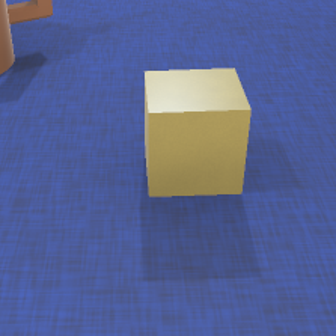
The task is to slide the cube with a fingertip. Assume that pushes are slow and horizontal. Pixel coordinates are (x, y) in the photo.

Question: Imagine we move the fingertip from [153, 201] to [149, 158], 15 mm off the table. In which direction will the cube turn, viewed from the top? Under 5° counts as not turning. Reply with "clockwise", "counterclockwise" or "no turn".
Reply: clockwise
